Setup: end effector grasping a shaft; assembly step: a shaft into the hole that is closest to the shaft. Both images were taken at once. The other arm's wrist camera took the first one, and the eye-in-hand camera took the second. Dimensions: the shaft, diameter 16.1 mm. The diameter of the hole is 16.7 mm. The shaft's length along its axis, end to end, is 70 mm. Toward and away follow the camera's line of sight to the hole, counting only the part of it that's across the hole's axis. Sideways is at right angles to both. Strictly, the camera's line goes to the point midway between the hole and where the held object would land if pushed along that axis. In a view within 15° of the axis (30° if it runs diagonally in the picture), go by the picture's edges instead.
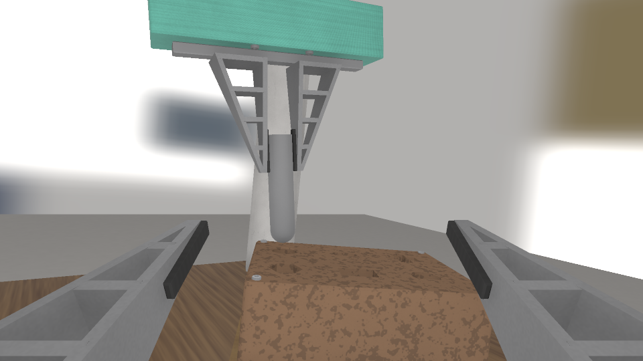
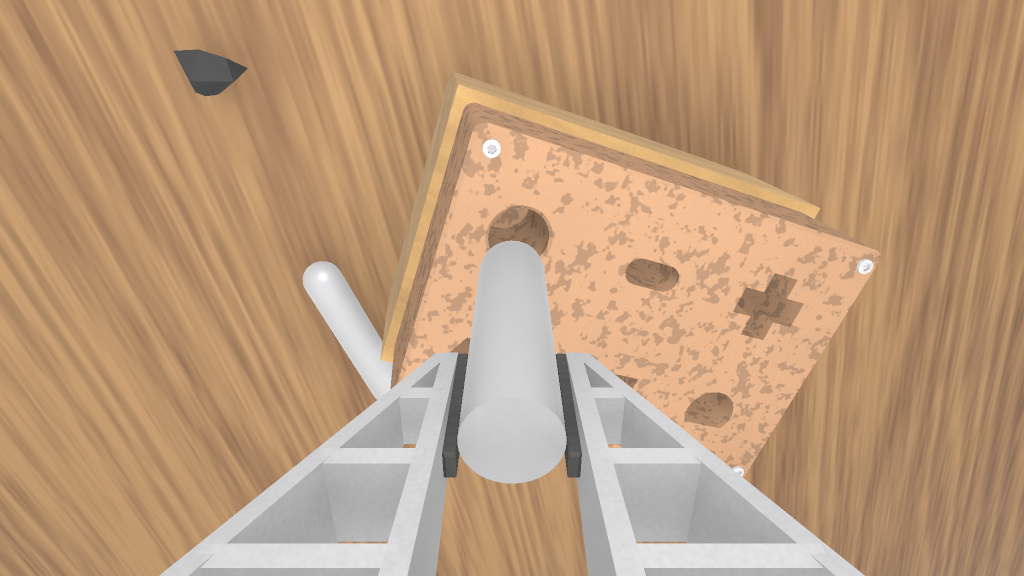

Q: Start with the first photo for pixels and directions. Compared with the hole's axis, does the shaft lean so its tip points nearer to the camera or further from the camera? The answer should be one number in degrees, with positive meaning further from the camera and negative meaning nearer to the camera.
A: 3

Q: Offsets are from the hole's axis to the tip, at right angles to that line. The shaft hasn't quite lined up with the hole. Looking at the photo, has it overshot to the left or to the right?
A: It has overshot to the left.

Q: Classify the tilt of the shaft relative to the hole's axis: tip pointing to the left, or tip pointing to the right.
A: Right

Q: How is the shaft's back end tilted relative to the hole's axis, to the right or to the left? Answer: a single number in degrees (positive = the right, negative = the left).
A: -8

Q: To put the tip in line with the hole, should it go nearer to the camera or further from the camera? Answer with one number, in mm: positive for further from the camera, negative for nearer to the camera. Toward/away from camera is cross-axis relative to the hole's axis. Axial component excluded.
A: 4.5

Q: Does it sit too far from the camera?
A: No.
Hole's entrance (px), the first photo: (284, 250)
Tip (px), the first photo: (283, 242)
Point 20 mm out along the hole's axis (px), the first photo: (287, 220)
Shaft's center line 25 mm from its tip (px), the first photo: (281, 204)
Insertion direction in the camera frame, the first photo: [-0.10, 0.99, 0.03]
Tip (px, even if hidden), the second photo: (511, 261)
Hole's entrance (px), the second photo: (519, 238)
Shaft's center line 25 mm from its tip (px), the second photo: (511, 304)
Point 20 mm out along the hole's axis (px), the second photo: (532, 267)
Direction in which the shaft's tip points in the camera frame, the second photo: [0.00, -0.43, 0.90]
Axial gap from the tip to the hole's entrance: 6.4 mm
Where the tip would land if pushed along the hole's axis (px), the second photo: (508, 252)
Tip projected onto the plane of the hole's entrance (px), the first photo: (282, 251)

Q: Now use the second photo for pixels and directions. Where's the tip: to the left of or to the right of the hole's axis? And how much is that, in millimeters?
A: Left, 4.0 mm

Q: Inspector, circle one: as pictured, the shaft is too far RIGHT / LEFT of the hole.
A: Left

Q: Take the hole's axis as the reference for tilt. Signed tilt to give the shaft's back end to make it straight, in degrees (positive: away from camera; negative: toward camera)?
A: +3°
